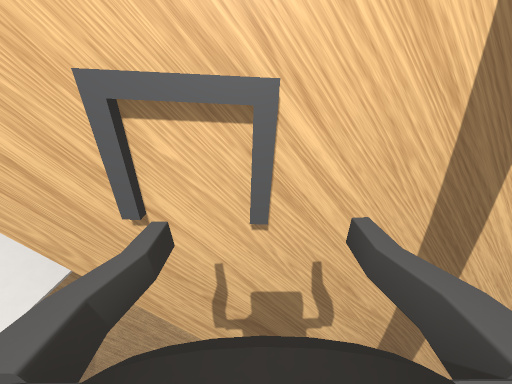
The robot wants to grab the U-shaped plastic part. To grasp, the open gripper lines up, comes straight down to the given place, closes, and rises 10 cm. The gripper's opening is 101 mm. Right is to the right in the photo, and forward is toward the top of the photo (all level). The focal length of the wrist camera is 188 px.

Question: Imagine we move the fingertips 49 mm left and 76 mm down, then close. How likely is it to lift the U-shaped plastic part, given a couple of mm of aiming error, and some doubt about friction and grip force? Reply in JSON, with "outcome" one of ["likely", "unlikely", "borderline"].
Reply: {"outcome": "unlikely"}

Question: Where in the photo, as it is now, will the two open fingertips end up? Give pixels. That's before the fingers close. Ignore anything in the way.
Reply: (152, 180) and (260, 178)

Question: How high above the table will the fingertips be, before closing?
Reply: 6 mm
